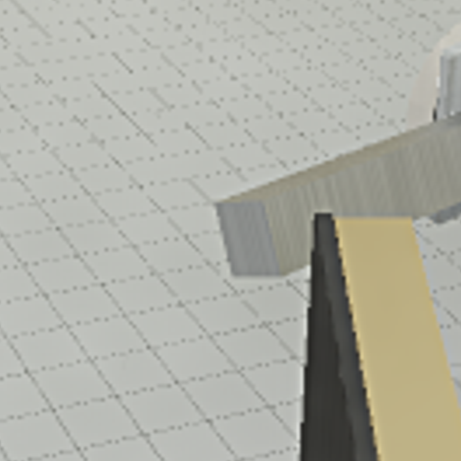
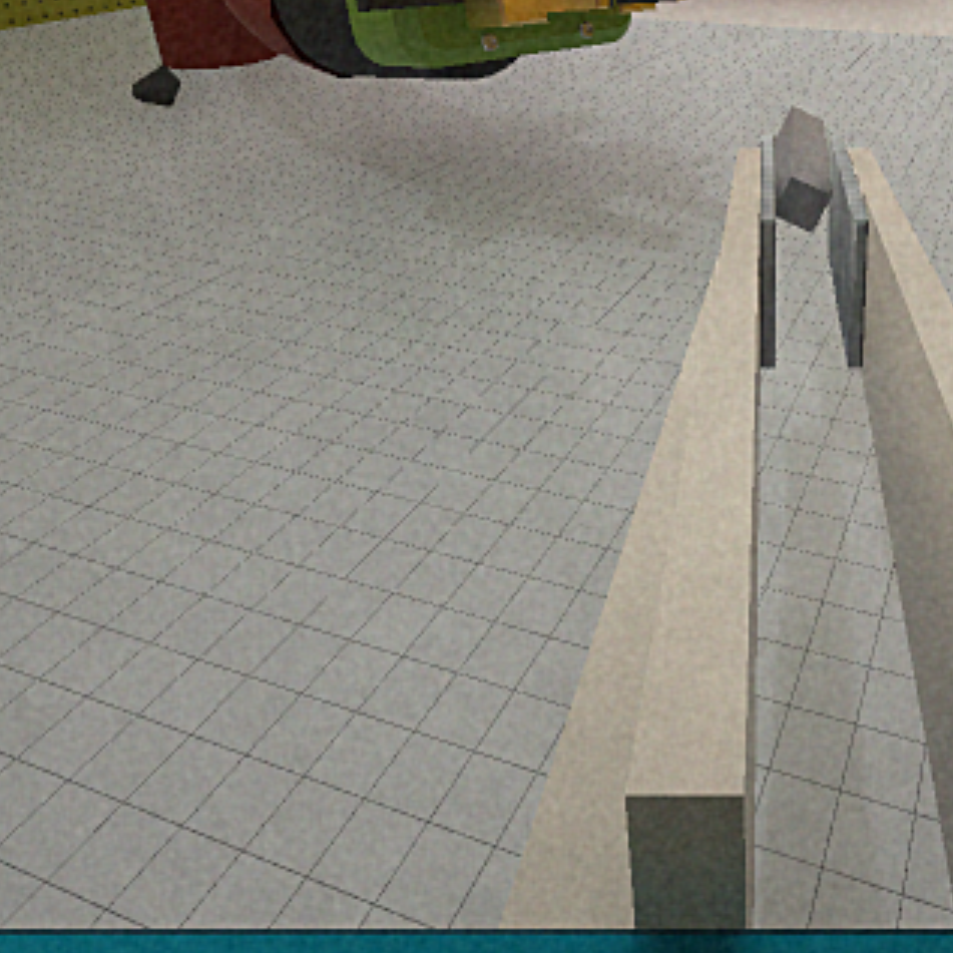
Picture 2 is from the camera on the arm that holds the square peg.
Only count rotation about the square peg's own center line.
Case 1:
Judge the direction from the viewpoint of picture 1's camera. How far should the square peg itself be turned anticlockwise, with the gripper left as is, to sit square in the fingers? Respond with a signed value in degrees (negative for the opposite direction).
-25
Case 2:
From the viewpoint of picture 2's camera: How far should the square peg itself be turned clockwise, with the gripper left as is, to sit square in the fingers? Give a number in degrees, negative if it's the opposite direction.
-25
